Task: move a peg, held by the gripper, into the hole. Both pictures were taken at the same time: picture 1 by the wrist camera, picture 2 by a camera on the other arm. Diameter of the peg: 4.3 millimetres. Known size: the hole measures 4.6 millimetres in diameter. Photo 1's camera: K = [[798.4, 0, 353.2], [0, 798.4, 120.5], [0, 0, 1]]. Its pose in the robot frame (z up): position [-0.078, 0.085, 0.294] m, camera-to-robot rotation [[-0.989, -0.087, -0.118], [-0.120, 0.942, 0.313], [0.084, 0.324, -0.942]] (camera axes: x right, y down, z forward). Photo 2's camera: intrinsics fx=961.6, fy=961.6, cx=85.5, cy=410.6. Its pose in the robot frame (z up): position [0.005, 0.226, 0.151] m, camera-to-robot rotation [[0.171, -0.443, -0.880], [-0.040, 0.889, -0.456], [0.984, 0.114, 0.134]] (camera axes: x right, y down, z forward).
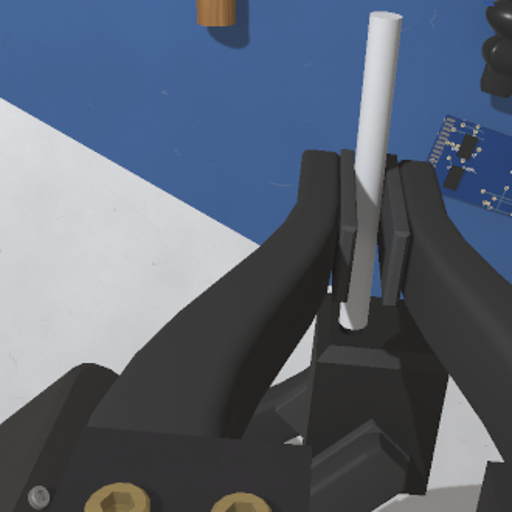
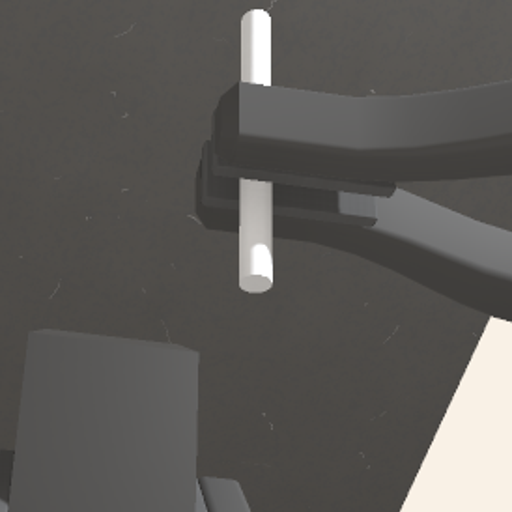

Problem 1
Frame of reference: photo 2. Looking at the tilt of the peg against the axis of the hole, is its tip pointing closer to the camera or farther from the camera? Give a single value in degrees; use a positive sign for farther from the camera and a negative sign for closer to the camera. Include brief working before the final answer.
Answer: Tip at (255, 283)
30 mm back along its center line: (255, 110)
If it were straight, that would be at (253, 115)
The difference has a component of 4.6 px closer to the camera
At about 5.07 px/mm, that's 4.6 / 5.07 = 0.9 mm
Its tail end leans asin(0.9 / 30) = 2° that way, so its tip points farther from the camera
Answer: 2
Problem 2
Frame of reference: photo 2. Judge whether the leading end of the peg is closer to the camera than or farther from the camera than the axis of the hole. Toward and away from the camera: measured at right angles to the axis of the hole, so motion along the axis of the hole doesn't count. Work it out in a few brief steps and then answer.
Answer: Photo 2: tip at (255, 283), hole at (129, 354)
Photo 1: tip at (353, 321), hole at (351, 327)
Let g be the gap along the axis, d the offset away from photo 2's camera, and s the offset to the right in photo 2
s ≈ 16.0 mm
In photo 2 it looks 10.3 mm out along the axis: 0.86 g - 0.51 d + 0.04 s = 10.3
In photo 1 it looks 0.1 mm across the axis (right is positive): 1.0 d - 0.1 s = 0.1
Solving: g = 12.2 mm, d = 1.7 mm
Answer: farther
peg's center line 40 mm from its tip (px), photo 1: (379, 73)
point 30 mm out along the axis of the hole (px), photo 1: (373, 175)
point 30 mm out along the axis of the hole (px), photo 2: (140, 172)
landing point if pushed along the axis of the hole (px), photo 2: (256, 363)
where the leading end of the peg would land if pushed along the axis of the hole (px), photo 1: (343, 386)
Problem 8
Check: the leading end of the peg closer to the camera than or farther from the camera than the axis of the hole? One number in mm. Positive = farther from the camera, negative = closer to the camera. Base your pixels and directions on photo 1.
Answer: -16.1
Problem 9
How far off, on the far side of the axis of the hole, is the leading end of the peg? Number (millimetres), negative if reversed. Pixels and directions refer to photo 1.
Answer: -16.1
